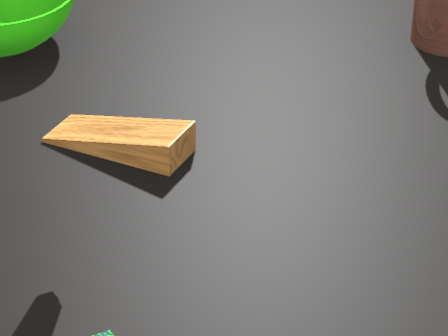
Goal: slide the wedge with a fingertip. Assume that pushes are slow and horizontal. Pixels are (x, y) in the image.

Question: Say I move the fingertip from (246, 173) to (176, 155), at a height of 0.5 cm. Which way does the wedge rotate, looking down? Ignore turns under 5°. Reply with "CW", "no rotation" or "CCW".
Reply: no rotation
